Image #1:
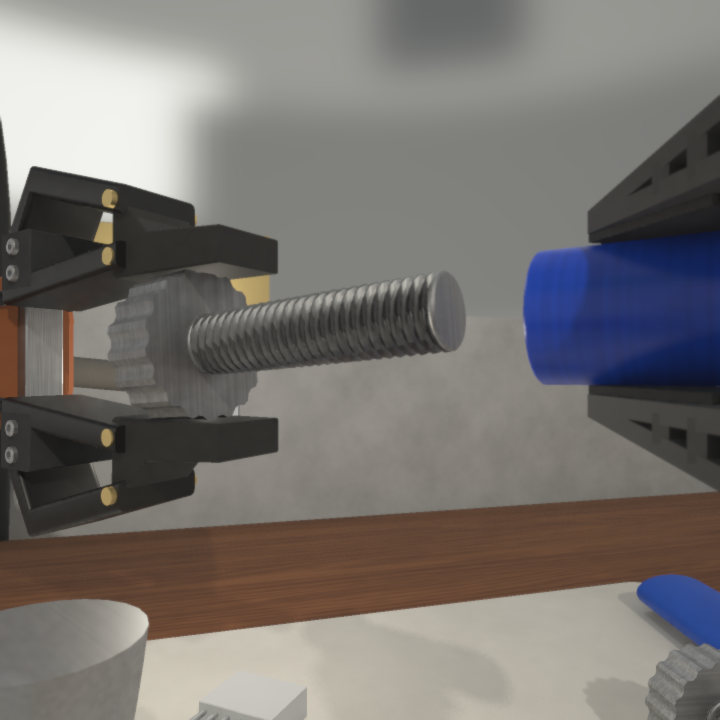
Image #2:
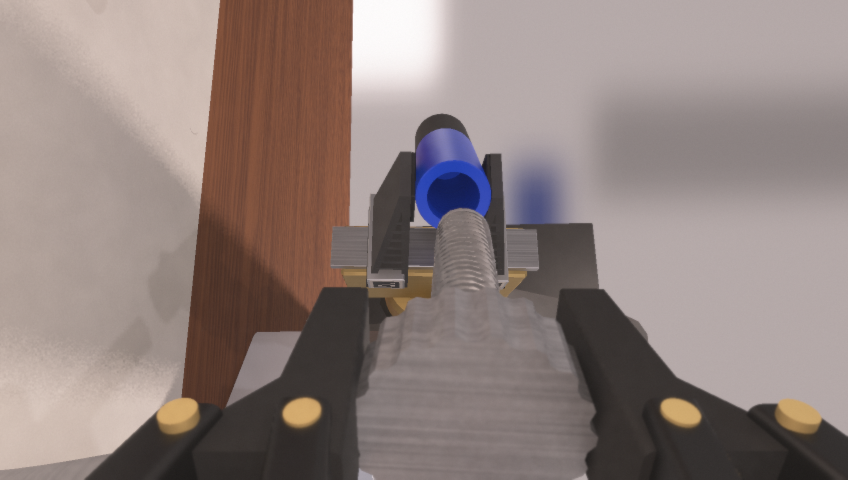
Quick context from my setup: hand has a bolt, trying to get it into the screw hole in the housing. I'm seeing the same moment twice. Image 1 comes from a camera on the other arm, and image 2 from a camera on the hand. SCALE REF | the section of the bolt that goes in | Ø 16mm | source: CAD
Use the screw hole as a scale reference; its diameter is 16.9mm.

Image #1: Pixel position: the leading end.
[451, 310]

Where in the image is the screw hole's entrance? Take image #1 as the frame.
[542, 318]

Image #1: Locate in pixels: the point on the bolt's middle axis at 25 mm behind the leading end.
[342, 325]

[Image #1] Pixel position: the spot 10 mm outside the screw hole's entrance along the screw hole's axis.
[490, 321]

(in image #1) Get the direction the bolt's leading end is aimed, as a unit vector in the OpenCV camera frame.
[0.84, -0.08, -0.54]

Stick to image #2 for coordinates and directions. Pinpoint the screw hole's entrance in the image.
[453, 197]

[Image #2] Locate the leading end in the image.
[463, 232]

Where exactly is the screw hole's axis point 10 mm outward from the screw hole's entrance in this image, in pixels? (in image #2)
[455, 208]

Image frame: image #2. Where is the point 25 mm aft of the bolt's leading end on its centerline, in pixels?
[464, 272]

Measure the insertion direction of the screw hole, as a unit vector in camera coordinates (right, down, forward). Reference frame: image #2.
[-0.02, -0.41, 0.91]

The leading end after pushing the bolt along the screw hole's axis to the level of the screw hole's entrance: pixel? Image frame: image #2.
[458, 212]

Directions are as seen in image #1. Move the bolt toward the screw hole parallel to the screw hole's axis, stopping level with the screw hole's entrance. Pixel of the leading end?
[534, 305]

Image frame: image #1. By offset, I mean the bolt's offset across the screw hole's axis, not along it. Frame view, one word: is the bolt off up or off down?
up

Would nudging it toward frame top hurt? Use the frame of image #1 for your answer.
Yes

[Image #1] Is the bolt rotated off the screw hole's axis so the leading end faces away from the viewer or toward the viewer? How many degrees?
away, 1°

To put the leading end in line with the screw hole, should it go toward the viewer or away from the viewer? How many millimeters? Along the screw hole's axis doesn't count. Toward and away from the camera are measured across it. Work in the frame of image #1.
away, 5 mm

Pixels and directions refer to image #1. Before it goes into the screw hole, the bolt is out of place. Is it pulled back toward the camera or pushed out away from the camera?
Pulled back

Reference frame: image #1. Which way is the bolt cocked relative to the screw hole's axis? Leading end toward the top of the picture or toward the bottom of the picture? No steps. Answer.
up
